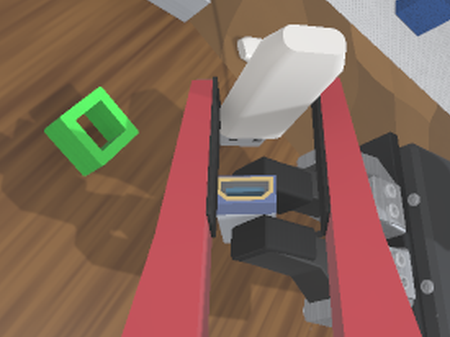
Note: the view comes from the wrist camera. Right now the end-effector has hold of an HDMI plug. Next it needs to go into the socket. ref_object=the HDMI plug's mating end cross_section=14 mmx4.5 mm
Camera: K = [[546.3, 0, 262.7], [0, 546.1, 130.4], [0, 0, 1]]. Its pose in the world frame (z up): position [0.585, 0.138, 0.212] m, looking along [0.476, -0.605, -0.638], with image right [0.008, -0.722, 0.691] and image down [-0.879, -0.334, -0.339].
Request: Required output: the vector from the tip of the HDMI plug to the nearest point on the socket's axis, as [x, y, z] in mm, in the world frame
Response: [-3.0, -0.2, 0.2]
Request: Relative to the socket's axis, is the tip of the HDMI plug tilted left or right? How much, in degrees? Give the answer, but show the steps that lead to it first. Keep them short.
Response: Tip at [239, 138]
30 mm back along its center line: [280, 84]
If it were straight, that would be at [231, 70]
The difference has a component of 47.1 px right
At about 4.86 px/mm, that's 47.1 / 4.86 = 9.7 mm
Its back end leans asin(9.7 / 30) = 19° that way, so its tip points left
Answer: Left, 19°
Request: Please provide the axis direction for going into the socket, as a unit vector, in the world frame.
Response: [0.00, -0.70, -0.71]
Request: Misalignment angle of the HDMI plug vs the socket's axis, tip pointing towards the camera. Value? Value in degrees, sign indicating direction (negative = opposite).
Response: -7
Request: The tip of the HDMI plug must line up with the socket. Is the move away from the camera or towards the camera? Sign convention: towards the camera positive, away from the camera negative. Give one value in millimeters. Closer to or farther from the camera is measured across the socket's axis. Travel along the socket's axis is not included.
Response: 3.0
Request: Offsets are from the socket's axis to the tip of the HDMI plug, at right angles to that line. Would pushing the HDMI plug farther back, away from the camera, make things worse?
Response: Yes
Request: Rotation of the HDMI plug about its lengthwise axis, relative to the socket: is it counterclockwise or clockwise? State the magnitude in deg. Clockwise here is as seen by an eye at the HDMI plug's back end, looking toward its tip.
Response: Counterclockwise, 6°
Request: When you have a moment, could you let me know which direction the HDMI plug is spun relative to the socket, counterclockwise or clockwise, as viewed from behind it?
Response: Counterclockwise
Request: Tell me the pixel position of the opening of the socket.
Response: [244, 188]
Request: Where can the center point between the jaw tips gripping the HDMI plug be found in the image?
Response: [265, 91]
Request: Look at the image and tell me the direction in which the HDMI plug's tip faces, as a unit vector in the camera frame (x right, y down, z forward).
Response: [-0.32, 0.38, 0.87]
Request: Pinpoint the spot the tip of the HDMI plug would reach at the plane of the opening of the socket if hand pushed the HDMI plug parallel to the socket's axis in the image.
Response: [244, 179]
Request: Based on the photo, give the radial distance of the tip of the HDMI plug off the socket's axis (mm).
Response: 3.0 mm
